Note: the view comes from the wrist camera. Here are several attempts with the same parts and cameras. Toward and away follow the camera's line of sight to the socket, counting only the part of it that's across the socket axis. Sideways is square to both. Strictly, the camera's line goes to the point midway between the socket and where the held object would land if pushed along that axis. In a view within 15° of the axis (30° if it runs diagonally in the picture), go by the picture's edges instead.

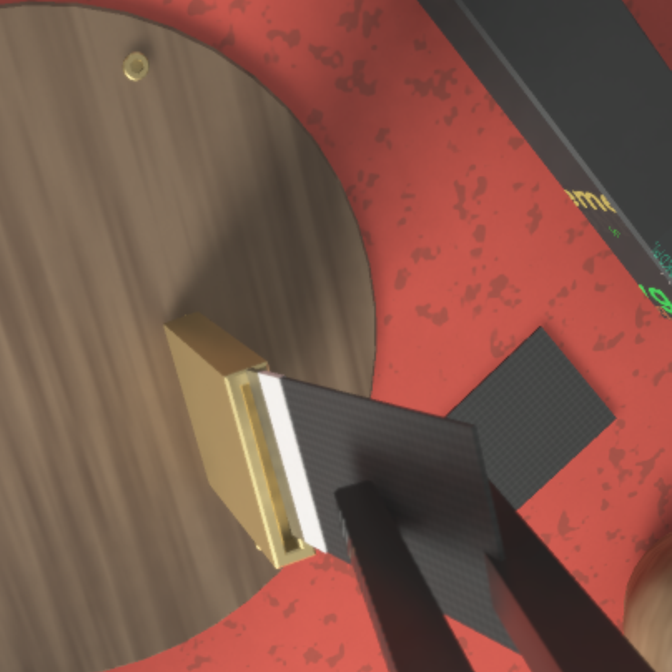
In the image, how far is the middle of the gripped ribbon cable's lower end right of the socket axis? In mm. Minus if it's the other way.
-0.6
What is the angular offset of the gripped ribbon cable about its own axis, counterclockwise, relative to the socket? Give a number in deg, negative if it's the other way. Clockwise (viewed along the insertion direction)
0.0
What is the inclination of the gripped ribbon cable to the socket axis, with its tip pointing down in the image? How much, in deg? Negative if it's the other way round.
6.3
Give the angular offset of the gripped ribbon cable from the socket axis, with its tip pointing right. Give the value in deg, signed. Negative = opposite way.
-8.7
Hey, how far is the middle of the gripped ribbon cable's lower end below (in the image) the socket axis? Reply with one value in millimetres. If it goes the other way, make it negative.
-2.9
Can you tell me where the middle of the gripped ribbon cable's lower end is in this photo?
(272, 453)

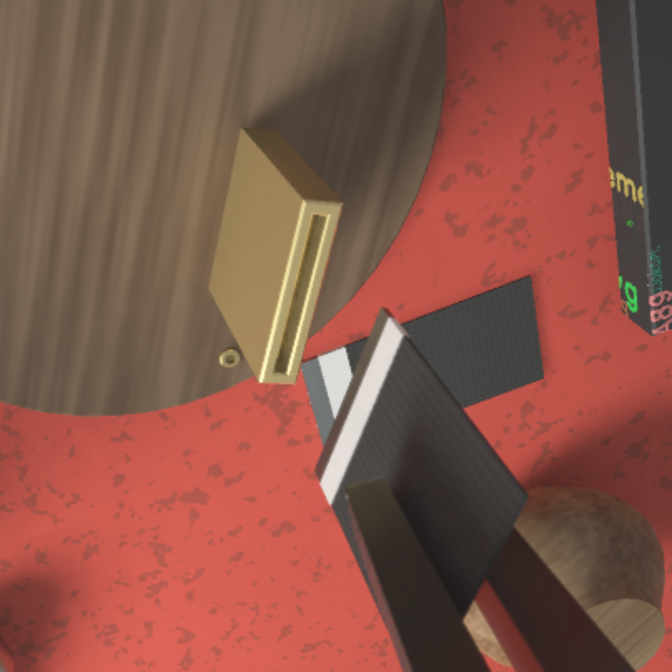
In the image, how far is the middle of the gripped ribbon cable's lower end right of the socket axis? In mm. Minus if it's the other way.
-1.8
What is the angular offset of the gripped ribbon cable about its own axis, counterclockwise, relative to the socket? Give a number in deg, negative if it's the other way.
-7.1
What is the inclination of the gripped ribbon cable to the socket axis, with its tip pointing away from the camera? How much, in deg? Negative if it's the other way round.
5.9
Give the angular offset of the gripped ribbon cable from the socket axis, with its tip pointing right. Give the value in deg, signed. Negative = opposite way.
1.8
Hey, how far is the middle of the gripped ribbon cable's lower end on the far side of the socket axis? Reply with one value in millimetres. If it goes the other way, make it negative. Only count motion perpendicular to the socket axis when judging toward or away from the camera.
1.6
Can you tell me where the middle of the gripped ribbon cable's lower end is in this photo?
(349, 392)

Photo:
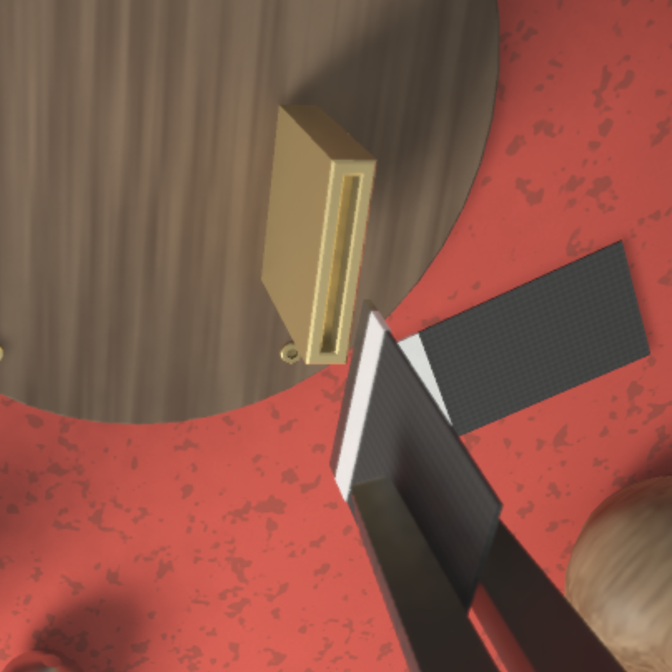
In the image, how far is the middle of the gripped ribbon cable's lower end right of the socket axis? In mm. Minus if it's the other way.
-1.6
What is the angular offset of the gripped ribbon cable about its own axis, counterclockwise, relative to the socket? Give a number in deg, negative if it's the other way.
-2.3
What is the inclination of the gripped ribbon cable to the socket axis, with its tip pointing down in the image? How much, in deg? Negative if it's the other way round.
-2.4
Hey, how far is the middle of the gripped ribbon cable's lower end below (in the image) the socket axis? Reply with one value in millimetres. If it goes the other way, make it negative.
11.4
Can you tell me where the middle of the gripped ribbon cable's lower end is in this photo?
(348, 385)

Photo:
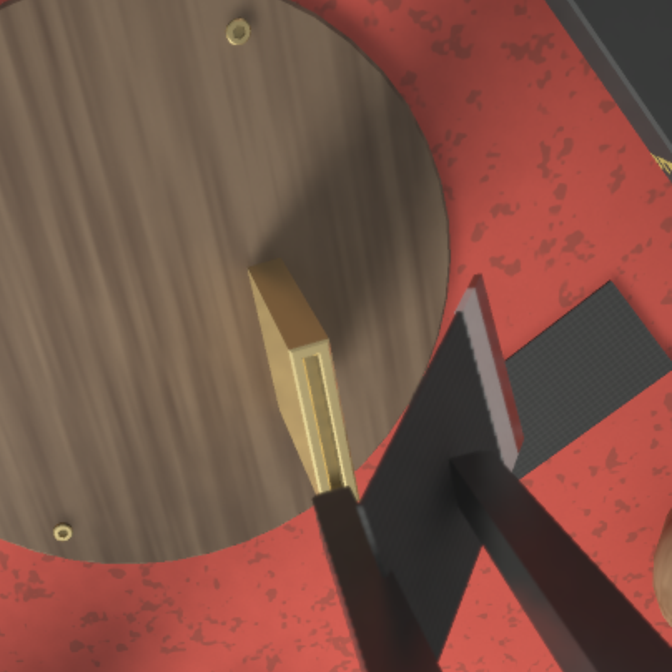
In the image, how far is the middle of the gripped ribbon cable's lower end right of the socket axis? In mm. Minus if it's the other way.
15.4
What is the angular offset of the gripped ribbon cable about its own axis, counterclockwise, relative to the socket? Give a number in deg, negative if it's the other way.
7.2
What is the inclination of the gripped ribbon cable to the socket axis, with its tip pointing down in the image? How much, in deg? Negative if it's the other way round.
-10.5
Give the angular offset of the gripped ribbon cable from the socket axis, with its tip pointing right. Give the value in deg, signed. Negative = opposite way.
30.3
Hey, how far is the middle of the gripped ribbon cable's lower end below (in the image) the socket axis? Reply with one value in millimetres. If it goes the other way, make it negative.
-23.7
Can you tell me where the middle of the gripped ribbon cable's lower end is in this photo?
(500, 359)

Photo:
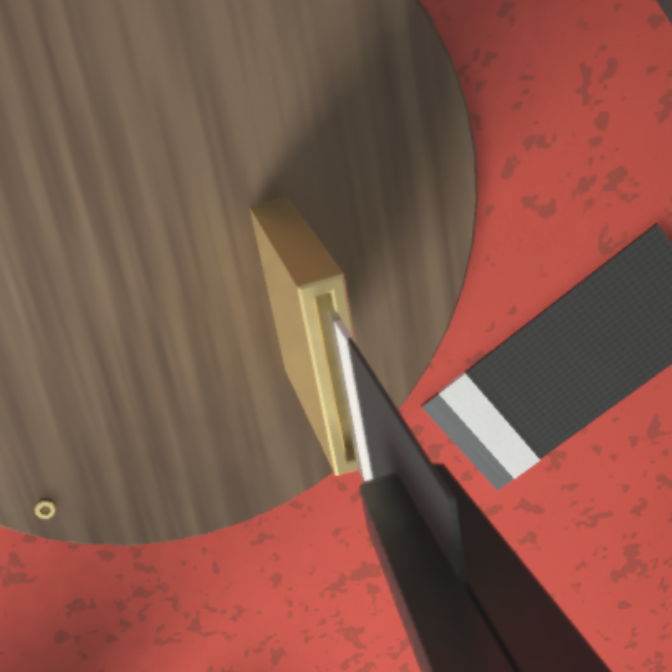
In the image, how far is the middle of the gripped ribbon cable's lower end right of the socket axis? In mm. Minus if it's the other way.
0.0
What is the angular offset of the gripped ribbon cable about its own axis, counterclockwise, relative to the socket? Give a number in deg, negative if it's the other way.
0.0
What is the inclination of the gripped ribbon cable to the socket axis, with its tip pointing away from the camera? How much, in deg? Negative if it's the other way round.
0.0
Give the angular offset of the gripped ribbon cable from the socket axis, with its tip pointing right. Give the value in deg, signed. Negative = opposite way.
0.0
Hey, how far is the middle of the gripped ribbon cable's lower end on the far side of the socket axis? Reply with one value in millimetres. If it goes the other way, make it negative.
0.0
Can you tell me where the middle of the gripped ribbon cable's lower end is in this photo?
(346, 393)

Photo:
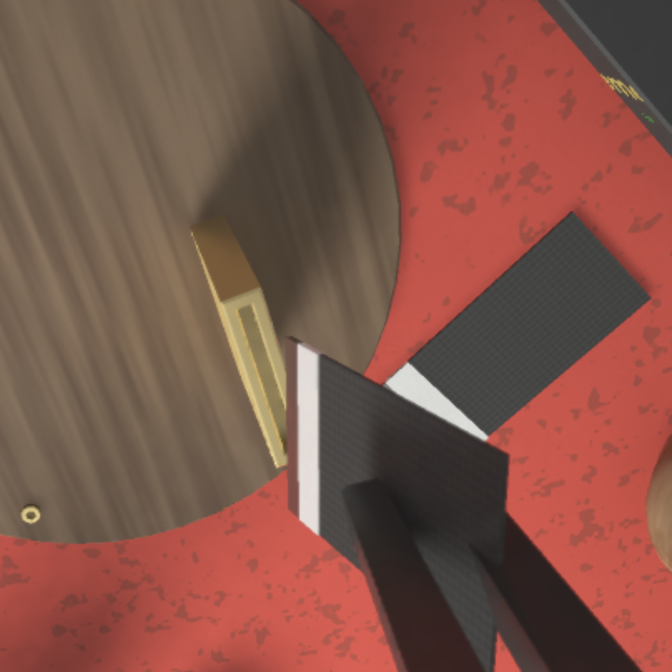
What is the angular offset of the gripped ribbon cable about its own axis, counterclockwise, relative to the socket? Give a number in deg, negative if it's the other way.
-17.2
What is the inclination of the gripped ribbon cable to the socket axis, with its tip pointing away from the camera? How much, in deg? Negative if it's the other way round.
2.1
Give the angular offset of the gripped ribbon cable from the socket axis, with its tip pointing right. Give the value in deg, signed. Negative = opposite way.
-15.2
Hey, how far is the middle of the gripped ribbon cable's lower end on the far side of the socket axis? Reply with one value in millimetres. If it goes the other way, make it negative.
-3.0
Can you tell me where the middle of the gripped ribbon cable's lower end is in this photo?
(289, 425)

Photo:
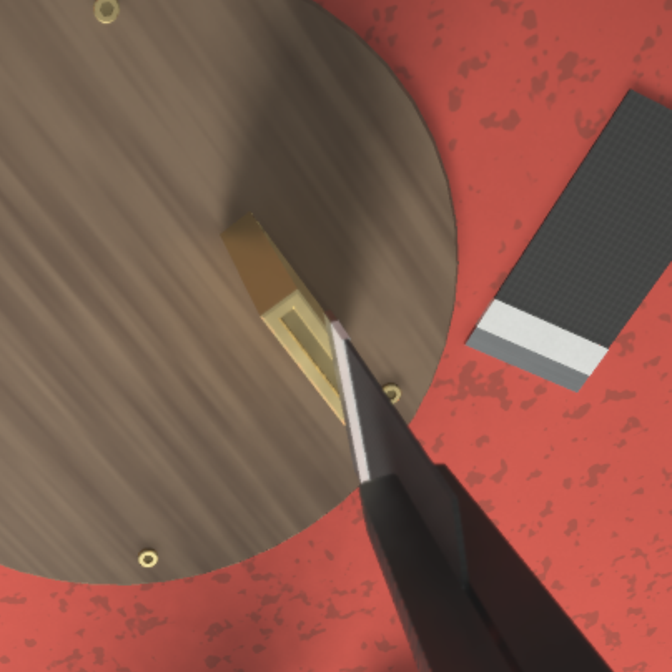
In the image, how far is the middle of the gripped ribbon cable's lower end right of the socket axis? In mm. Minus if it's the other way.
-0.3
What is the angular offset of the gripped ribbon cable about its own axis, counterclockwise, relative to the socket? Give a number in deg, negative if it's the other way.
-22.3
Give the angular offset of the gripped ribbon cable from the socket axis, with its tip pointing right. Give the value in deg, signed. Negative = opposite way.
-0.6
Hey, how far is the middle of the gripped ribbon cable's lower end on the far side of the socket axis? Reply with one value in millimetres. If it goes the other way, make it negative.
-2.7
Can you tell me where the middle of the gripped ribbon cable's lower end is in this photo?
(342, 393)
